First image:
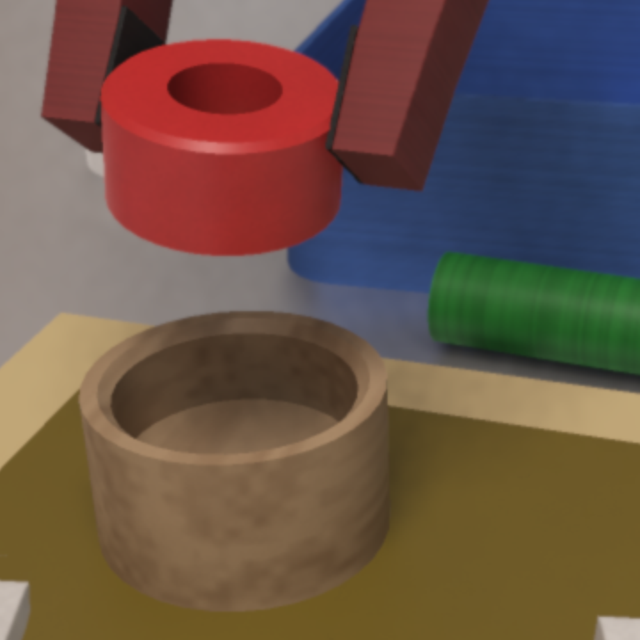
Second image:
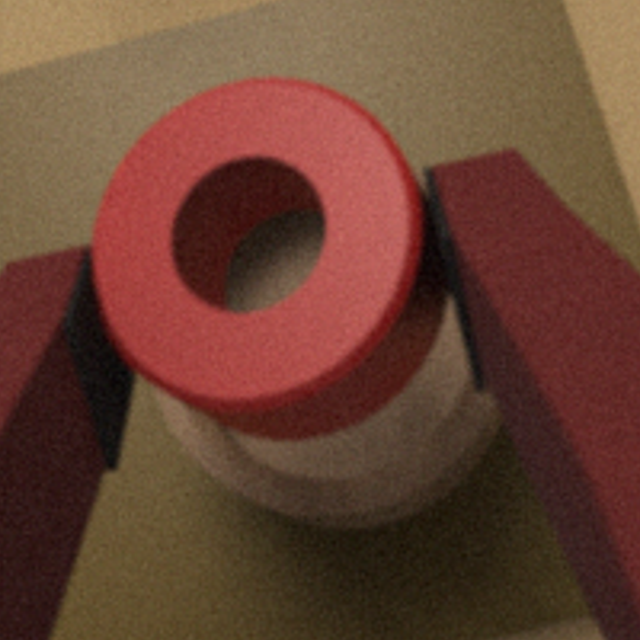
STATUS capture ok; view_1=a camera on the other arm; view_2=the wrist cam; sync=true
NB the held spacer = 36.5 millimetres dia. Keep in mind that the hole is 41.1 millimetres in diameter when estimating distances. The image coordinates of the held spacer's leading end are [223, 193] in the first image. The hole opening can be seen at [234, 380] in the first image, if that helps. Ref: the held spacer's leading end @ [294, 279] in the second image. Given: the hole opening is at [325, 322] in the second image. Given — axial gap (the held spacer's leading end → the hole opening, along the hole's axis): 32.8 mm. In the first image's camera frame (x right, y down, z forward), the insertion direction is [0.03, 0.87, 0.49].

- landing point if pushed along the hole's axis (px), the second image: [327, 333]
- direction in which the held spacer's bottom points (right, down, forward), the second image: [0.28, 0.42, 0.86]
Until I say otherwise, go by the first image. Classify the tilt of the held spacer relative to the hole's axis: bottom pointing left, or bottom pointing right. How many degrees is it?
left, 4°
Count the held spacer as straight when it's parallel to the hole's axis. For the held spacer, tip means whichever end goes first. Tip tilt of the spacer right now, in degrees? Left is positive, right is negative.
+4°
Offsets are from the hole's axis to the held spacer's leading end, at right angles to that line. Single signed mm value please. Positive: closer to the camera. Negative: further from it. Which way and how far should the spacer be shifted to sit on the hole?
1
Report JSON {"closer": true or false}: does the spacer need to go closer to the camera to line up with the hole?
{"closer": true}
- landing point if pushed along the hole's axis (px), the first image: [237, 376]
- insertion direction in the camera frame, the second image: [0.14, 0.38, 0.91]
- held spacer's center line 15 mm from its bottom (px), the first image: [224, 105]
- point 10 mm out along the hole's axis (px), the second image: [316, 307]
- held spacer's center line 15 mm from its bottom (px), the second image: [255, 240]
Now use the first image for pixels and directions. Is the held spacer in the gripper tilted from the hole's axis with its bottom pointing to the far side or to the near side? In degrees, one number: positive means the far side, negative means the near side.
8
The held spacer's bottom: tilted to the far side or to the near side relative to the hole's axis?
far side
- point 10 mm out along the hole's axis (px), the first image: [229, 327]
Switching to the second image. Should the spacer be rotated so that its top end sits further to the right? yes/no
yes
